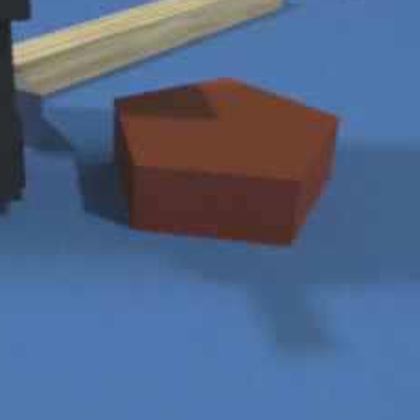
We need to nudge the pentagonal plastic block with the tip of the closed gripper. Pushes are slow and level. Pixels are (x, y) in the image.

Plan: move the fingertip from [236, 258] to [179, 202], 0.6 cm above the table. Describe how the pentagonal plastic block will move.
It slides, and turns clockwise by about 20° (seen from above).
